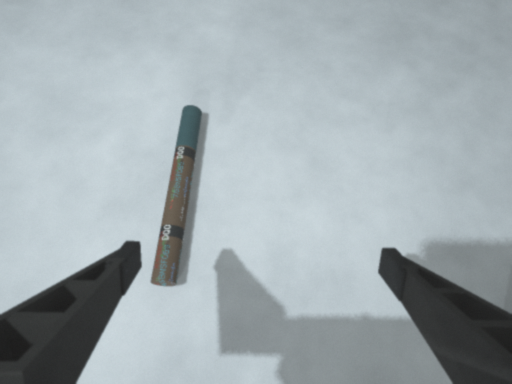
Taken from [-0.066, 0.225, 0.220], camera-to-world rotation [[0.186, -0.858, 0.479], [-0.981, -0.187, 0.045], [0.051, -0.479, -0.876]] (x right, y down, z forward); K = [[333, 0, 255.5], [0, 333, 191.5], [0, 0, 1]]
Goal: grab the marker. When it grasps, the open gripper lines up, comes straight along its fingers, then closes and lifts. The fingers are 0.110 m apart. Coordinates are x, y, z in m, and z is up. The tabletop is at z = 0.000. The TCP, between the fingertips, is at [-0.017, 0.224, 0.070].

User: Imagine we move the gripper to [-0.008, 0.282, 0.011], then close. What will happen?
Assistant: It's held firmly, and lifts cleanly.

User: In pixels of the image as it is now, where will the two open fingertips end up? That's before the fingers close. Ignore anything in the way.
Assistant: [80, 251] and [254, 256]

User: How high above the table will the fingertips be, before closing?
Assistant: 0.011 m

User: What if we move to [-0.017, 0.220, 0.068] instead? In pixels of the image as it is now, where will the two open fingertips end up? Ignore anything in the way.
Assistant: [151, 257] and [385, 263]

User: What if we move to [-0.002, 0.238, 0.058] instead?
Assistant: [130, 226] and [343, 232]
